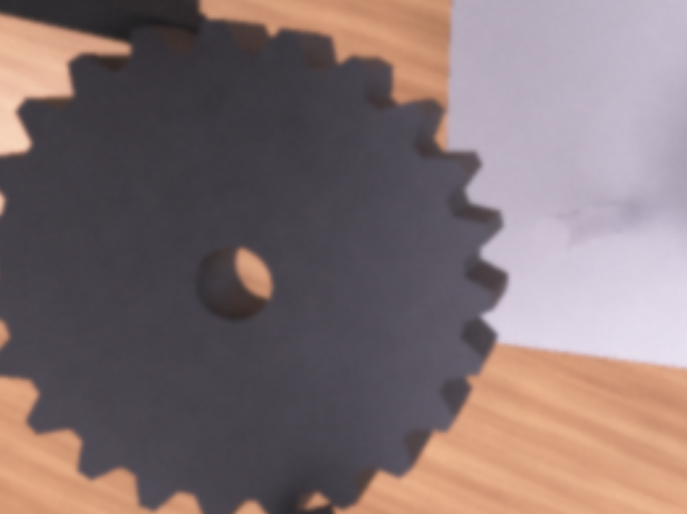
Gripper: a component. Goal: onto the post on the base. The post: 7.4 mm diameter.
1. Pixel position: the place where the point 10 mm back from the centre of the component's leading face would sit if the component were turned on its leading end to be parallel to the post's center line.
(209, 277)
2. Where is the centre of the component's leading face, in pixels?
(271, 264)
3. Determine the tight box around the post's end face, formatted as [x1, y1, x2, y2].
[532, 217, 568, 255]
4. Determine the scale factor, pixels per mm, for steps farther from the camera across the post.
4.9
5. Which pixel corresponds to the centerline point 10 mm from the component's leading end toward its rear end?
(235, 283)
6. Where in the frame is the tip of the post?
(550, 236)
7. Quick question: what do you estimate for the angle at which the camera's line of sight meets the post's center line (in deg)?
23
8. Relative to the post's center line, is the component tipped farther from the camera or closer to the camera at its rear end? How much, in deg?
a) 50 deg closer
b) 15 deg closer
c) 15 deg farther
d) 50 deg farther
b
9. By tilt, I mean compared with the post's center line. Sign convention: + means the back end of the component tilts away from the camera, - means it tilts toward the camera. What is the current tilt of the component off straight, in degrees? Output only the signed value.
-15
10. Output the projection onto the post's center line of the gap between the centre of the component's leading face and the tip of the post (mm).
81.9
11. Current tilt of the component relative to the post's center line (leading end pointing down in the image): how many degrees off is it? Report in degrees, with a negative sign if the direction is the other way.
-7
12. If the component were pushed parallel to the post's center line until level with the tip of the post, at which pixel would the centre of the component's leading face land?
(546, 207)
